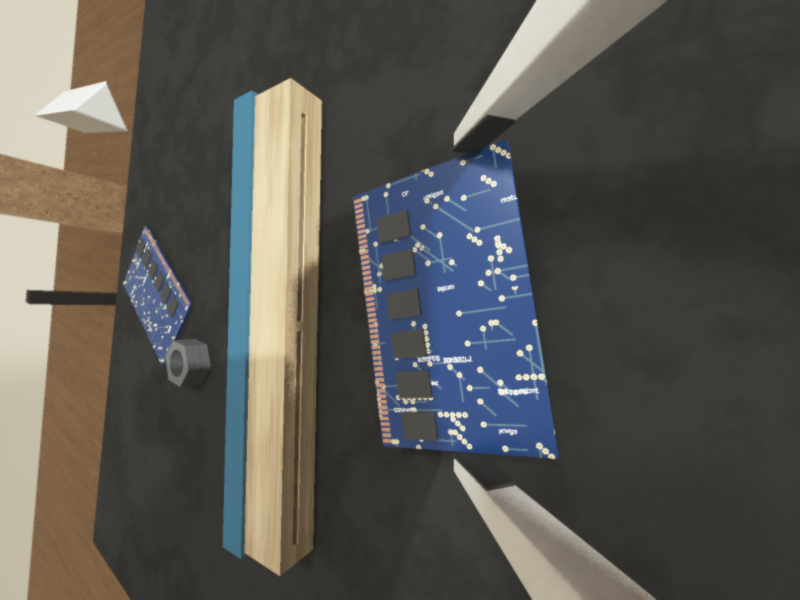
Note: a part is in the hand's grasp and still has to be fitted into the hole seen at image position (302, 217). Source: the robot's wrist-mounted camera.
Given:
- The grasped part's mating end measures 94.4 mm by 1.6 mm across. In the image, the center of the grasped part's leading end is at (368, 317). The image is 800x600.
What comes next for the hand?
Swing the part's tail end 8° toward the bottom of the picture and 4° toward the viewer, pivoting on its leading end. Shift the part 43.3 mm toward the top of the picture and 11.6 mm away from the viewer. Then push it straight in.
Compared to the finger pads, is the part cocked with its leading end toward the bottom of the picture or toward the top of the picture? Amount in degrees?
down, 9°
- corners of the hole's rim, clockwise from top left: (301, 115), (306, 118), (302, 318), (297, 318)
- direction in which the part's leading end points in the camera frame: [-0.87, 0.15, 0.48]
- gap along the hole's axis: 41.9 mm
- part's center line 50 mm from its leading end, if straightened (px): (502, 322)
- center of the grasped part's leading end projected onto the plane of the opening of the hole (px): (293, 314)
